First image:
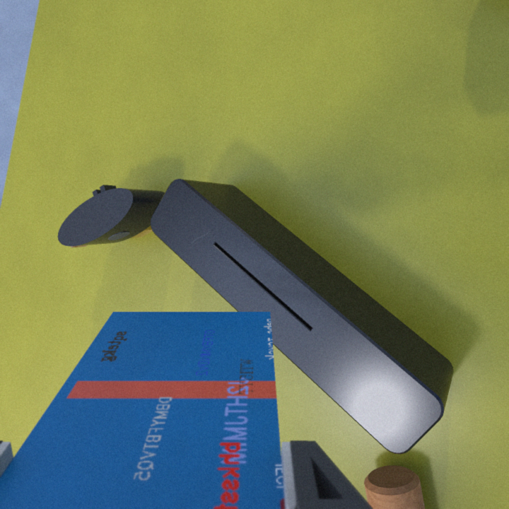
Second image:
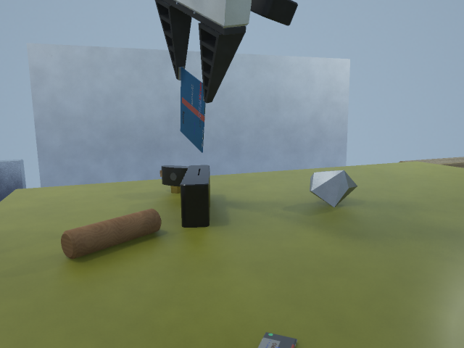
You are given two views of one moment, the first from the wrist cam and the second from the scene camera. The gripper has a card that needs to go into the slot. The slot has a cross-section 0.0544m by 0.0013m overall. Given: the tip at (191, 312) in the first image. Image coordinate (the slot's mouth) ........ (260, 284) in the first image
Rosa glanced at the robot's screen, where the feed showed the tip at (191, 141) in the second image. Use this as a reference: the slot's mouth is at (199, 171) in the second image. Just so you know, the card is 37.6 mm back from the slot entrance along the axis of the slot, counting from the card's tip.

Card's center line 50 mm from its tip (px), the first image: (165, 400)
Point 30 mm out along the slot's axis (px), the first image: (222, 295)
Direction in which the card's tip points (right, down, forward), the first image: [0.00, -0.31, 0.95]
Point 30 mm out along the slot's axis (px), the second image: (198, 147)
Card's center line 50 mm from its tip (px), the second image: (192, 105)
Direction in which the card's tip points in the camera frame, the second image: [-0.10, 0.78, 0.61]
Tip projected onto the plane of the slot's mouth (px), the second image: (192, 171)
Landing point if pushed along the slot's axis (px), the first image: (243, 295)
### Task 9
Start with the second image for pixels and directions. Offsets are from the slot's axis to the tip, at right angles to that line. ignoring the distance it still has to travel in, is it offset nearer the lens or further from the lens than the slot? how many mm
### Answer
further from the lens, 3.7 mm
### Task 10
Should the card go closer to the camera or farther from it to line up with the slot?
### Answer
Closer
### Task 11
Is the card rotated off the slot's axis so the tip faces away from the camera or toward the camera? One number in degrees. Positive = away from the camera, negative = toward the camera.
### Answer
30
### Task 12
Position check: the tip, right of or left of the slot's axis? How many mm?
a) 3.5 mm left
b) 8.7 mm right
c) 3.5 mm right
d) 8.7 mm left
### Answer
d
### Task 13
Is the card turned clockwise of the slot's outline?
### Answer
No.
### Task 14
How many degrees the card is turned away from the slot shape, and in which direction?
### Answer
33° counterclockwise
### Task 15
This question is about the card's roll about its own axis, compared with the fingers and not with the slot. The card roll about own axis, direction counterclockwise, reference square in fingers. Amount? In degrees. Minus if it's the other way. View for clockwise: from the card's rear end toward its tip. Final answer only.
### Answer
0
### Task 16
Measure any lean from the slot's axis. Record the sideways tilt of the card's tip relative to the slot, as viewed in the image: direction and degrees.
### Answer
Left, 3°
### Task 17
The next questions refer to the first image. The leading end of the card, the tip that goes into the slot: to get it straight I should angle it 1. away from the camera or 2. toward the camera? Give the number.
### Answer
2
